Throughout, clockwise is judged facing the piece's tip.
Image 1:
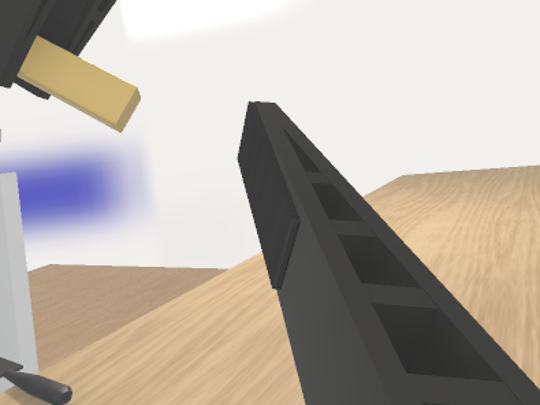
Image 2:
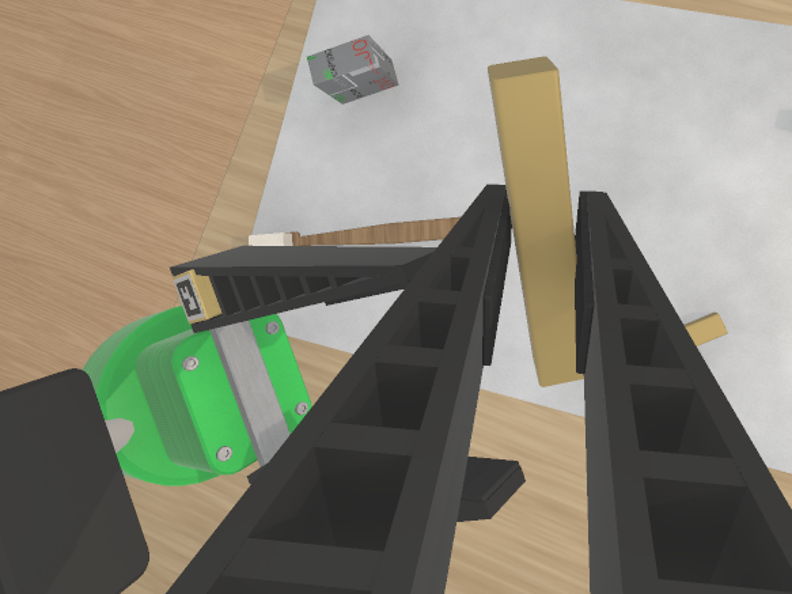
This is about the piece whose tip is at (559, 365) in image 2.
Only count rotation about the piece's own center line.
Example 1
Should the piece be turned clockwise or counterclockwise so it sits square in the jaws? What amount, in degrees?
Counterclockwise, 13 degrees

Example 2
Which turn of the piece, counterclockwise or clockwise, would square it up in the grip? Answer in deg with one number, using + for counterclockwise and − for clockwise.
+13
